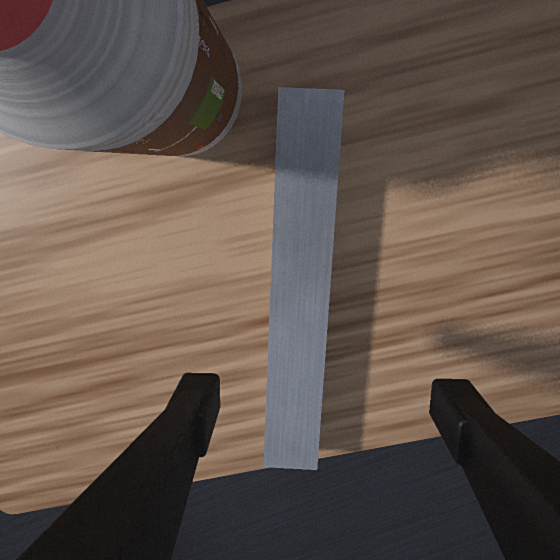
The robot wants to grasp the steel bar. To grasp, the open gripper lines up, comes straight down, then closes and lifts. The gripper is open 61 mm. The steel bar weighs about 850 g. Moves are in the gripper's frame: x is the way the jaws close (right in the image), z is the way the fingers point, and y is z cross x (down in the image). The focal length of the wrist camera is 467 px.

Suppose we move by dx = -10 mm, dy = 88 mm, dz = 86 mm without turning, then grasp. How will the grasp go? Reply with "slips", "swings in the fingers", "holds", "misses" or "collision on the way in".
misses

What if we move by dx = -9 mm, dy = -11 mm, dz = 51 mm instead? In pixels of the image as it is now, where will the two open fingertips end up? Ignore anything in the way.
(216, 305) and (372, 308)

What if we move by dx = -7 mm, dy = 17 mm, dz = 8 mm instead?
(203, 428) and (394, 433)

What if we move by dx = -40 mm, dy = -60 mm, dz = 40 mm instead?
(119, 177) and (295, 179)

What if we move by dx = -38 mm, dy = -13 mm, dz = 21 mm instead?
(114, 323) and (298, 327)

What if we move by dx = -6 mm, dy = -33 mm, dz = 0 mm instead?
(194, 284) and (416, 288)

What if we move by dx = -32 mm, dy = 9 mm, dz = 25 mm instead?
(139, 381) and (313, 385)

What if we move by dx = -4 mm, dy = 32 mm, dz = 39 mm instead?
(226, 418) and (383, 422)
